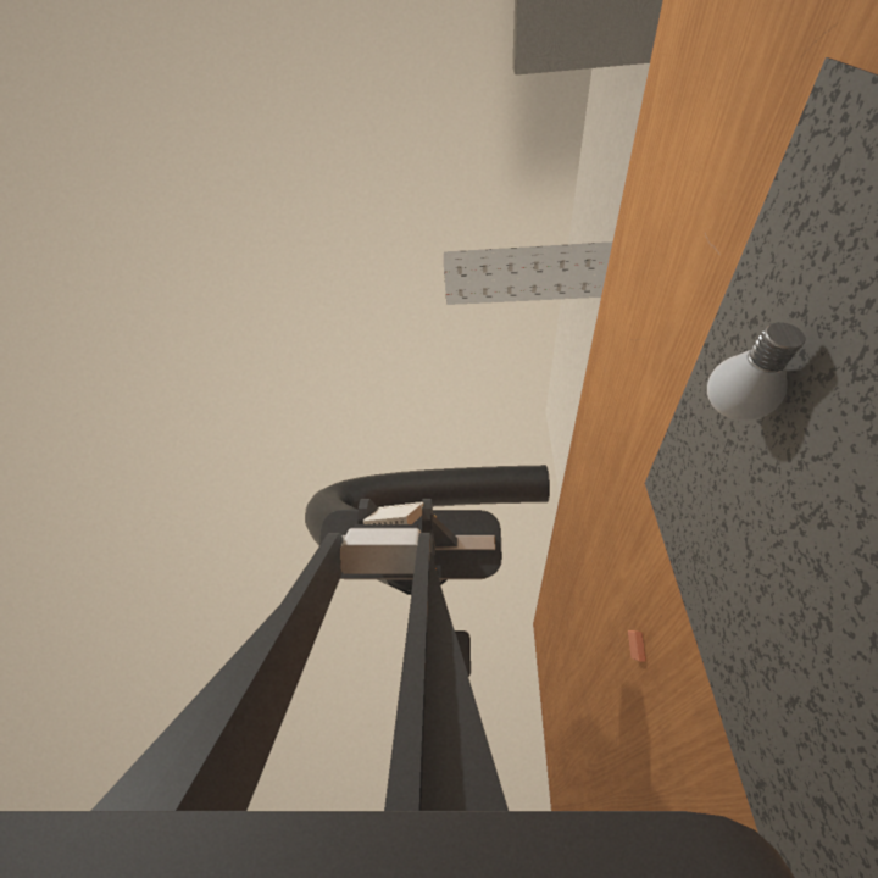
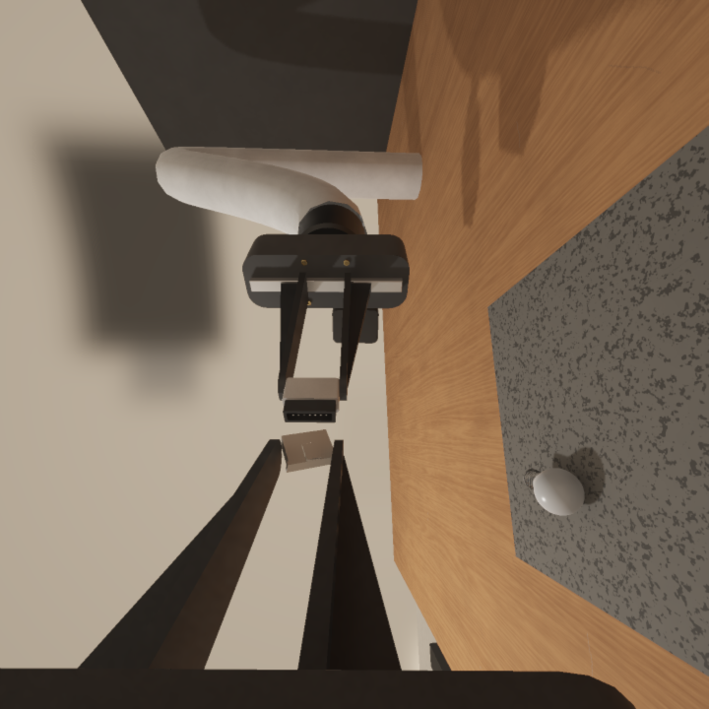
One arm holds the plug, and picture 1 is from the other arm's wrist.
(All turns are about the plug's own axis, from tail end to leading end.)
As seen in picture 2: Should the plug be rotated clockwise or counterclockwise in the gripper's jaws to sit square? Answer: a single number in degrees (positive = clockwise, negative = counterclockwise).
-14

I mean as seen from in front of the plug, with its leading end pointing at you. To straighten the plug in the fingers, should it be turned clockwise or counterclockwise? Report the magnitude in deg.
clockwise, 14°

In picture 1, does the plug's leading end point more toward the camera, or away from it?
toward
